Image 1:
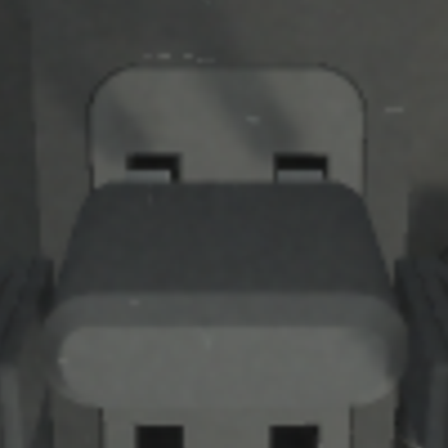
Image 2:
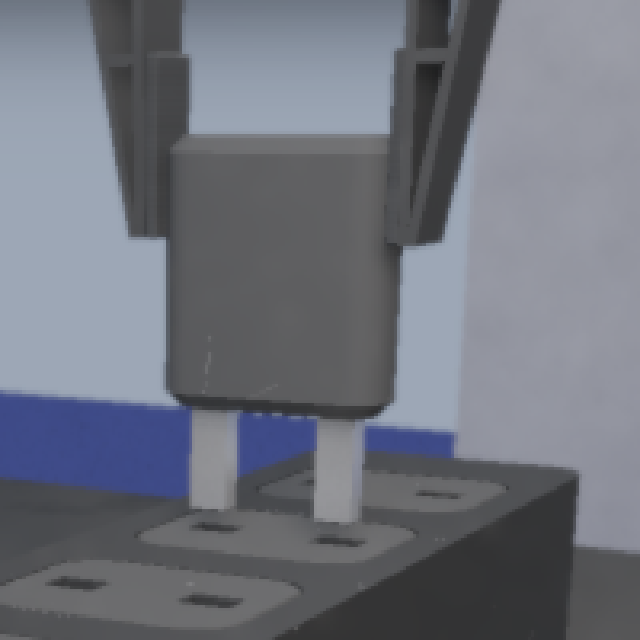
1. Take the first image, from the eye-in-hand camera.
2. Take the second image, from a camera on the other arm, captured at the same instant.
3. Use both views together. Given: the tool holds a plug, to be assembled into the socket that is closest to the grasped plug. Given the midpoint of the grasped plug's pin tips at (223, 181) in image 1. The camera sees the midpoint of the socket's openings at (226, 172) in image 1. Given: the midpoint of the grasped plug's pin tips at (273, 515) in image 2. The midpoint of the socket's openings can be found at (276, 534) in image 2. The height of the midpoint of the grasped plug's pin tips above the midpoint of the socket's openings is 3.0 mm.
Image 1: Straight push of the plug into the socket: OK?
Yes. It's lined up and straight, so push it straight in.
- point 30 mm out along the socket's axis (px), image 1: (227, 246)
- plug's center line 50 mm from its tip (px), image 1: (224, 327)
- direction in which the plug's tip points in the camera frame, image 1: [0.00, -0.35, 0.94]
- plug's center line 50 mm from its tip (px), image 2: (284, 192)
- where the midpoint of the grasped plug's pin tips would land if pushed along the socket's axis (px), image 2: (272, 534)
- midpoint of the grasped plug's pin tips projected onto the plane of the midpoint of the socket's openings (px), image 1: (223, 174)
